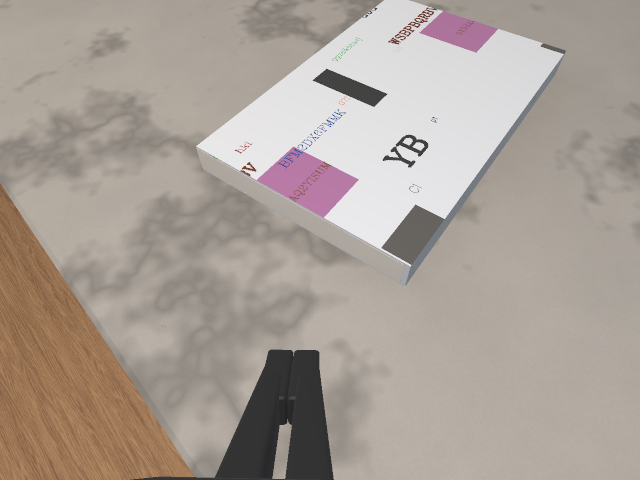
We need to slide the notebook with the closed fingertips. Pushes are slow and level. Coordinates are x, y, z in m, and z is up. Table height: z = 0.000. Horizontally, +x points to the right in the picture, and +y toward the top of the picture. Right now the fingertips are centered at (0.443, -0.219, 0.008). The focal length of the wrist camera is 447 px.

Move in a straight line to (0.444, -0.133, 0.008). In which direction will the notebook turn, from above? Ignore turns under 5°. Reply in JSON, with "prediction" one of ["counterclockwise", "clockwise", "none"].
{"prediction": "clockwise"}
